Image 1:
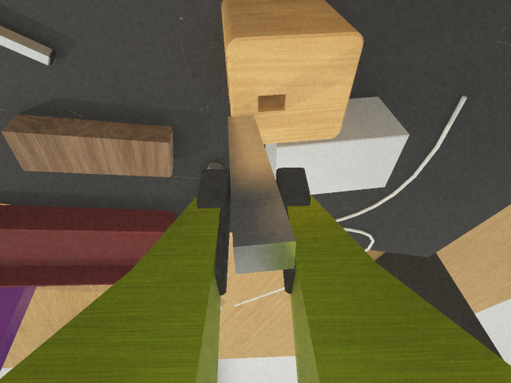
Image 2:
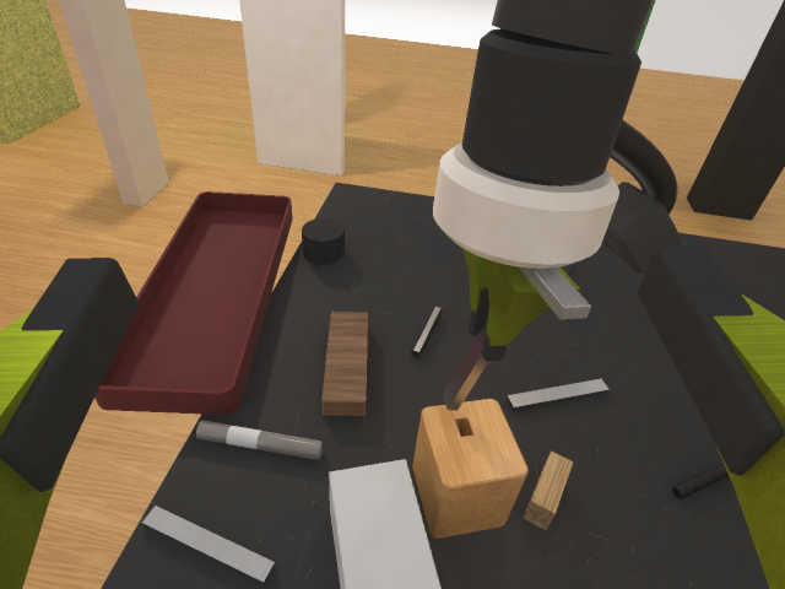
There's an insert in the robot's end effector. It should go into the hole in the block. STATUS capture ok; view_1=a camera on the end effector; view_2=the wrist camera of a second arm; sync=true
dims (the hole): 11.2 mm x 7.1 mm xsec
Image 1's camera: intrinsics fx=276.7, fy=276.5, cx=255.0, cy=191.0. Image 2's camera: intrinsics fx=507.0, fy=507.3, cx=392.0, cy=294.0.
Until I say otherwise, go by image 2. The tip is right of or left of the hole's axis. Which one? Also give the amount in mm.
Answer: 10.7 mm left
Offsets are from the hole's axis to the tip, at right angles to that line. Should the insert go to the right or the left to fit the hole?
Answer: It should go to the right.
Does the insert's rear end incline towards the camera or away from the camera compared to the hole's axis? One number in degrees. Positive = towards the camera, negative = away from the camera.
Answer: -9
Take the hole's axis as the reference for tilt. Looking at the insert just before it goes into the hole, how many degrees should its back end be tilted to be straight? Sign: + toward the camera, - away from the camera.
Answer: +9°
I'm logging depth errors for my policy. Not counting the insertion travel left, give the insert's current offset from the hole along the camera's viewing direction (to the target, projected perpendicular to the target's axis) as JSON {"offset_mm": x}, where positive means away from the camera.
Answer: {"offset_mm": 9.2}
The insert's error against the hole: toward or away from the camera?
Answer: Away
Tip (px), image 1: (241, 123)
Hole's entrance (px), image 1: (271, 103)
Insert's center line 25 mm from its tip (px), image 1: (245, 146)
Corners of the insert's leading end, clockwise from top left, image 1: (227, 116), (253, 115), (254, 130), (229, 132)
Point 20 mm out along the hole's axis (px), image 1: (280, 132)
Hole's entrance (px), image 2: (464, 426)
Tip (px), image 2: (449, 402)
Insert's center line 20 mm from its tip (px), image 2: (464, 378)
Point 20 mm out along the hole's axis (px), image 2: (470, 403)
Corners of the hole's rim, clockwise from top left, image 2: (455, 419), (467, 417), (473, 434), (461, 436)
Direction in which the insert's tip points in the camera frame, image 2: [-0.34, 0.76, 0.55]
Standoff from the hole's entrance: 5.1 mm
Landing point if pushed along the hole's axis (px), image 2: (448, 408)
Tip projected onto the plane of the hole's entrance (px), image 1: (240, 116)
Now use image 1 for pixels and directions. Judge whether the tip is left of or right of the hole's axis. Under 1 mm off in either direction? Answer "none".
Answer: Left
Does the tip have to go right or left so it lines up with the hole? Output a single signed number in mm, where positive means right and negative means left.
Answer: 13.9
